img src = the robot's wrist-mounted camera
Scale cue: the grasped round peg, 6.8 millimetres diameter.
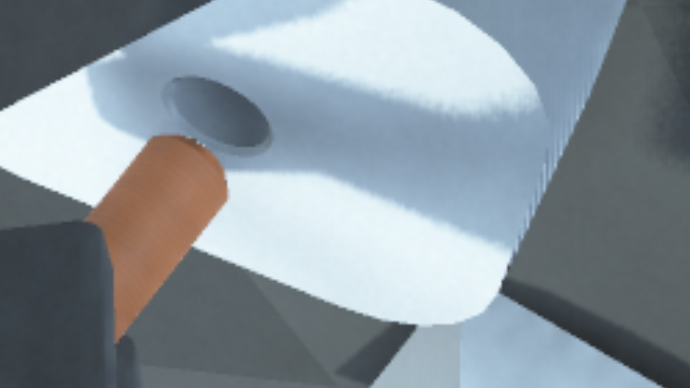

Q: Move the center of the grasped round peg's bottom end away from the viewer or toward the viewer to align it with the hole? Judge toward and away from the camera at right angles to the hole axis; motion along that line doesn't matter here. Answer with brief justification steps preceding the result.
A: Tip at (197, 159), hole at (217, 117)
Gap along the axis ≈ 2.6 mm
Pushed straight in, it lands at (213, 129)
Its miss has a component of 12.6 px away from the viewer
Scale that way ≈ 7.37 px/mm
Offset = 12.6 / 7.37 = 1.7 mm
Answer: Toward

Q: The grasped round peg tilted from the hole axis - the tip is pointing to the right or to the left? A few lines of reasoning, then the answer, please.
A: Tip at (197, 159)
10 mm back along its center line: (111, 266)
If it were straight, that would be at (133, 276)
The difference has a component of 23.7 px to the left
At about 14.75 px/mm, that's 23.7 / 14.75 = 1.6 mm
Its tail end leans asin(1.6 / 10) = 9° that way, so its tip points to the right
Answer: Right

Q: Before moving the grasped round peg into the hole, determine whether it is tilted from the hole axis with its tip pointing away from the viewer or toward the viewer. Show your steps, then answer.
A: If it were straight, the grasped round peg would be seen about 62° from end-on
It's seen about 66° from end-on
Its tail end leans 66 - 62 = 4° away from the viewer, so its tip points toward the viewer
Answer: Toward
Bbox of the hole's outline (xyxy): [168, 81, 266, 152]
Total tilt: 10°
